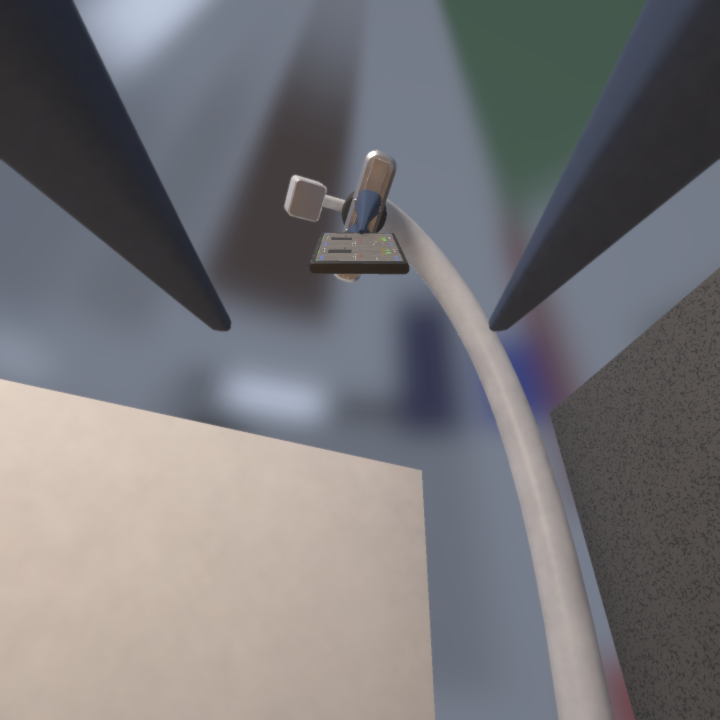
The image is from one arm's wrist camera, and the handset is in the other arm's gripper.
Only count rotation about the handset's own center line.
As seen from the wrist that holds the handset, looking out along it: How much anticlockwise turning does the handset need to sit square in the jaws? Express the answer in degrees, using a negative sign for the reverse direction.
18
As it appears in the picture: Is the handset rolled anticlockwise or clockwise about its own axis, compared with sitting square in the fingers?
Anticlockwise
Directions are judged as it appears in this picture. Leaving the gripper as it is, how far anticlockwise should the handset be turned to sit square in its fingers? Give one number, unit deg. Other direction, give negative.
-18
